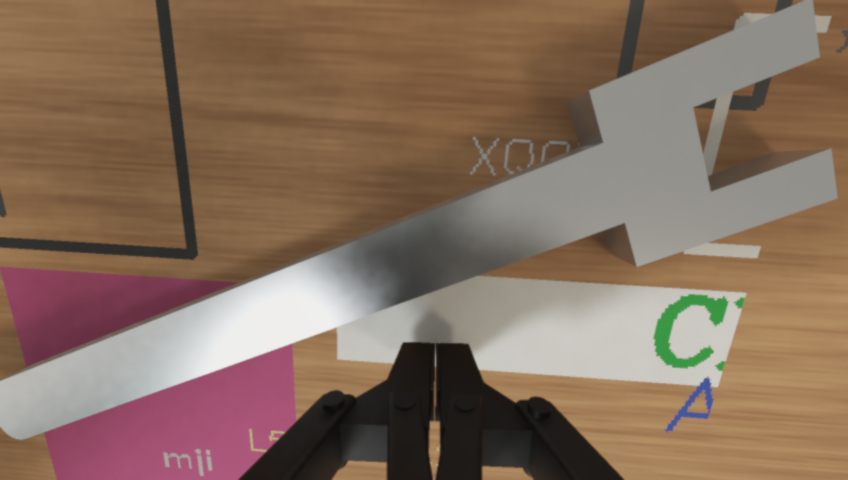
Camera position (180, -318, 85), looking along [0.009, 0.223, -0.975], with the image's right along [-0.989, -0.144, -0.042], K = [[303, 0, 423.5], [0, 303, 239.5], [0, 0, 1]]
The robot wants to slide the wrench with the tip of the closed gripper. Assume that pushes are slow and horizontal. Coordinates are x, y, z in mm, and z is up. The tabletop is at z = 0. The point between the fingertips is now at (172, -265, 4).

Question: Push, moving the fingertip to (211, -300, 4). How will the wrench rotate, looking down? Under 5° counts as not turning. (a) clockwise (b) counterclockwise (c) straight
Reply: a

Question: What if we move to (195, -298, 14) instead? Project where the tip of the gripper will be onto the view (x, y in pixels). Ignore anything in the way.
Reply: (365, 247)

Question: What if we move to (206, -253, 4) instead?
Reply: (323, 373)
